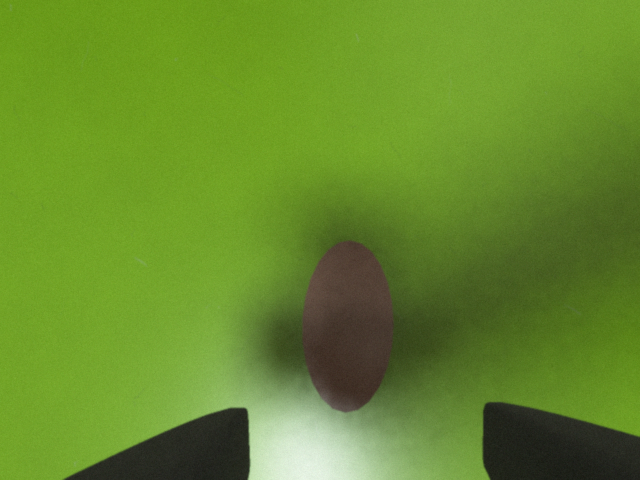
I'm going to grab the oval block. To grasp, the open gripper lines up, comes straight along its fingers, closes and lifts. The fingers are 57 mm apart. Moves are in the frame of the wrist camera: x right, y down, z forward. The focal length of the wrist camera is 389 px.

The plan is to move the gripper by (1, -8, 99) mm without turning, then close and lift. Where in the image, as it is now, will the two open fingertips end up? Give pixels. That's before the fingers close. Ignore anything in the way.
(288, 321) and (402, 318)

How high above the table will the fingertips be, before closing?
7 mm

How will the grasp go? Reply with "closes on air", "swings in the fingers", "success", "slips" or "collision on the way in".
success

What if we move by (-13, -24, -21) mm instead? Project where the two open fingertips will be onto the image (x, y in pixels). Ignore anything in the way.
(159, 368) and (459, 362)

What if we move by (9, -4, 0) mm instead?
(284, 422) and (518, 417)

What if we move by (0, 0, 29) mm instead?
(265, 393) and (445, 389)

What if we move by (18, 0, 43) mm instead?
(323, 376) and (483, 373)

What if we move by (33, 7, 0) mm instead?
(385, 468) and (618, 463)

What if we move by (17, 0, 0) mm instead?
(317, 439) and (551, 434)
